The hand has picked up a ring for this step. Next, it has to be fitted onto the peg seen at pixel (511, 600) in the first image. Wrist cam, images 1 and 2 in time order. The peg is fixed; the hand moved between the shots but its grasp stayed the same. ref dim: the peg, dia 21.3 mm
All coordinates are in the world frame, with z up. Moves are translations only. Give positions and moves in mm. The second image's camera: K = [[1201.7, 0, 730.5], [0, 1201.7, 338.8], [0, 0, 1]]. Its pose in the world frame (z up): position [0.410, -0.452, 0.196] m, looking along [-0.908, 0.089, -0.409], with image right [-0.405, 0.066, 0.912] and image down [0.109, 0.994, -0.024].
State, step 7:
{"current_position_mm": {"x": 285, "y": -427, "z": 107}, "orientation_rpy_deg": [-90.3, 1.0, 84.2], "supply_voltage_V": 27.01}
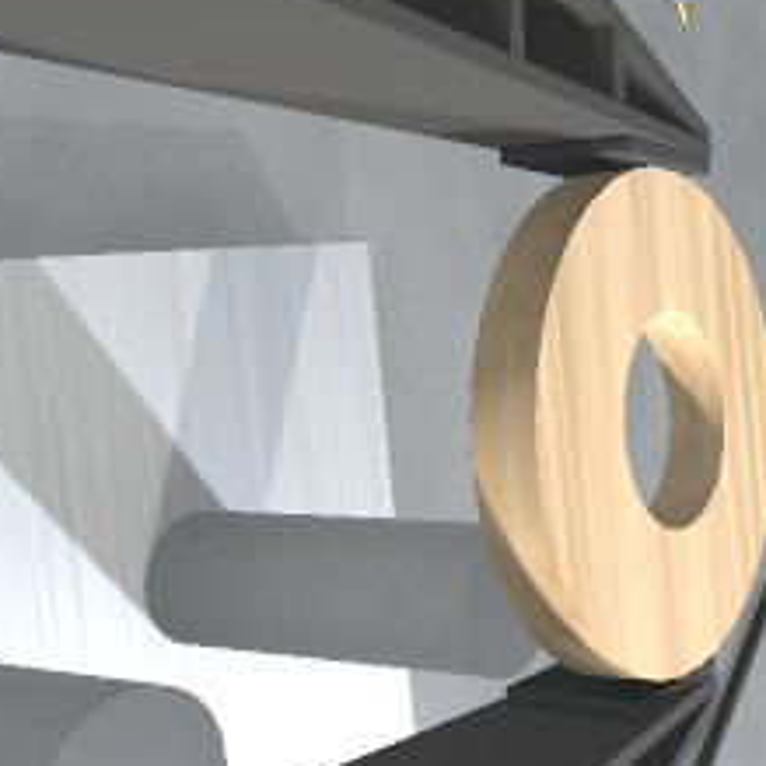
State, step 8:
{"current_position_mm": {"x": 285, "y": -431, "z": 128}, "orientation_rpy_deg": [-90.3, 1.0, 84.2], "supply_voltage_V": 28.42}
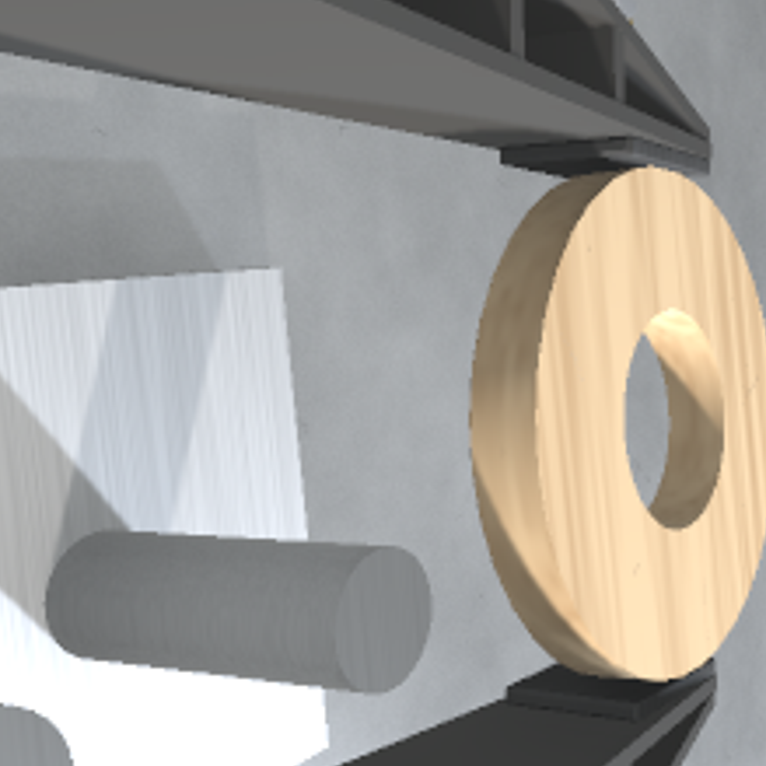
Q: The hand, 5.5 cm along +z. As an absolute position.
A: {"x": 285, "y": -431, "z": 183}
